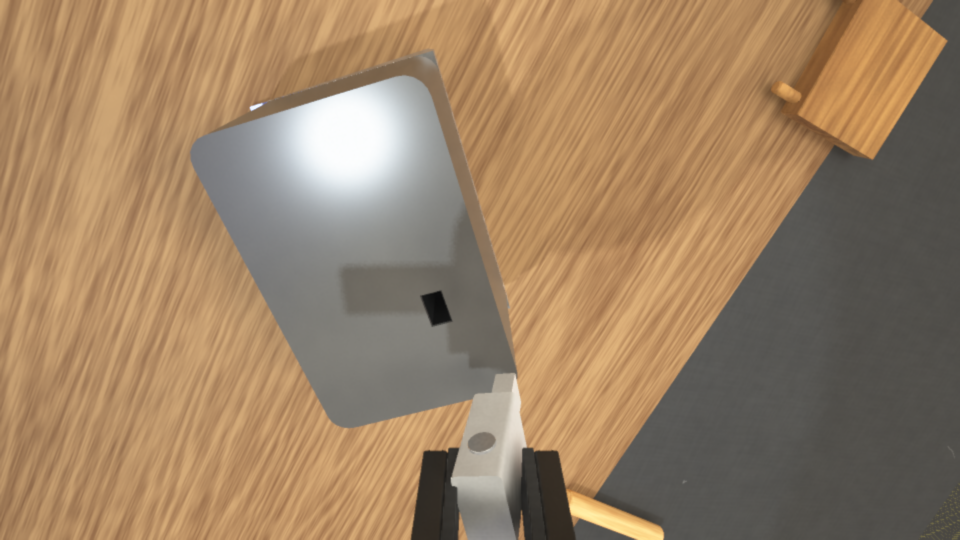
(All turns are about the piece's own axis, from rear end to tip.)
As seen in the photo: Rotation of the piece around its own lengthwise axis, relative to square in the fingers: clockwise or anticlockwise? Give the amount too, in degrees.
11° anticlockwise
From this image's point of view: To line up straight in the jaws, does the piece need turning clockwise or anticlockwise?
Clockwise
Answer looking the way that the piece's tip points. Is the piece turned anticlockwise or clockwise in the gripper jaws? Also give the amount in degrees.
11° anticlockwise
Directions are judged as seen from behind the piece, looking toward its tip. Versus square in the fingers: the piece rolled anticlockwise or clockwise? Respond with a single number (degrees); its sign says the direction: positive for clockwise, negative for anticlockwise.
-11
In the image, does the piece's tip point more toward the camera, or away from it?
Away
